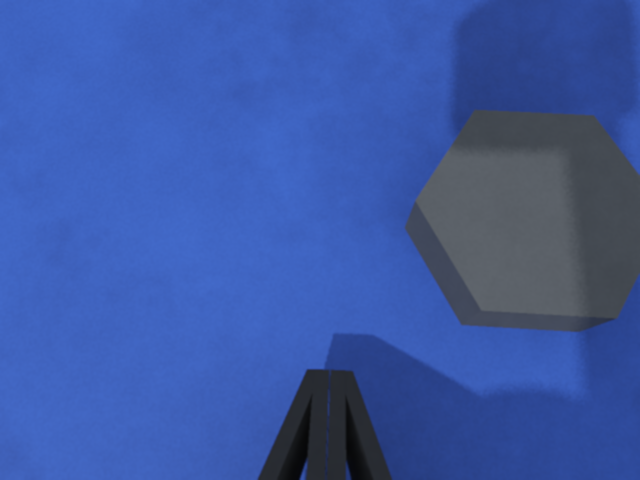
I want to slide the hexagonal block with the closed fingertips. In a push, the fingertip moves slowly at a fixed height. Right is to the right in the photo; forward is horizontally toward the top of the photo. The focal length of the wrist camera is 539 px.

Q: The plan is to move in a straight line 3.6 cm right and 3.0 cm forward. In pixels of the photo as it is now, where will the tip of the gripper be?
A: (493, 249)

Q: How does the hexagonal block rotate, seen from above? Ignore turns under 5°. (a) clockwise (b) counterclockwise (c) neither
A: c
